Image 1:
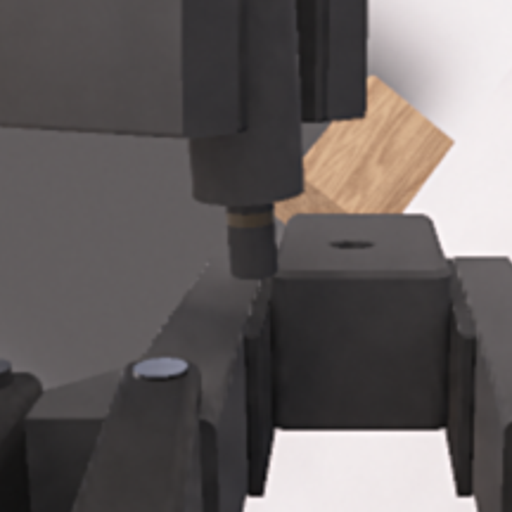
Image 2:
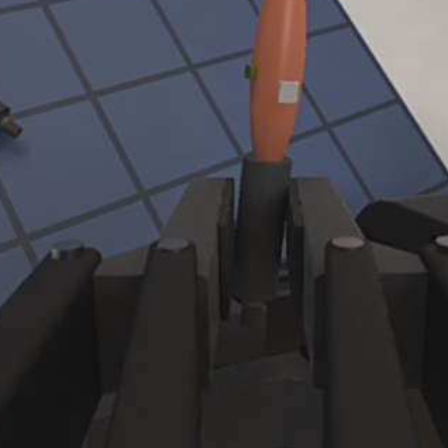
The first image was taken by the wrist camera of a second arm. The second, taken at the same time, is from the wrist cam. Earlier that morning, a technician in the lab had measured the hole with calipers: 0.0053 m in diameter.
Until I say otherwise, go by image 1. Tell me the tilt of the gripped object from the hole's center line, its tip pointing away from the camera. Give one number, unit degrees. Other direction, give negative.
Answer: 4

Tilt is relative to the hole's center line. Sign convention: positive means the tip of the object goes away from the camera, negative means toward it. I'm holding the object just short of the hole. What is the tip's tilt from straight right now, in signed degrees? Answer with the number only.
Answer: 4

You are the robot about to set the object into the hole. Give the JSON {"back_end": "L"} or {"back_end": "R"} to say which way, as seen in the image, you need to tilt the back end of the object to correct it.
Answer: {"back_end": "R"}

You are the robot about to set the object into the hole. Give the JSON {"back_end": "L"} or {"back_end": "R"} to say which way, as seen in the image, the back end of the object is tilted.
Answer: {"back_end": "L"}

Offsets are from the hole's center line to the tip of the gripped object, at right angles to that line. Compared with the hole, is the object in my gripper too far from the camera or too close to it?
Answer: It's too close to the camera.

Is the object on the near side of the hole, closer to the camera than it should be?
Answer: Yes
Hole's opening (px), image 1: (352, 244)
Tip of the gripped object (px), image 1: (254, 273)
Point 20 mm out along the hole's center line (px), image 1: (351, 79)
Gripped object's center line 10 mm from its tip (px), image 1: (247, 170)
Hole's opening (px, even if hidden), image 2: (105, 349)
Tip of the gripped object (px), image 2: (250, 323)
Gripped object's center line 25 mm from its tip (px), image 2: (261, 217)
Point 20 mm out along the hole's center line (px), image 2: (102, 262)
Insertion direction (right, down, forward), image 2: [-0.03, 0.97, 0.25]
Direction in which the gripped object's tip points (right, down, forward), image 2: [-0.10, 0.96, 0.25]
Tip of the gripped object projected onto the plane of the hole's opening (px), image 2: (249, 337)
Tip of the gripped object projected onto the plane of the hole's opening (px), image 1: (255, 308)
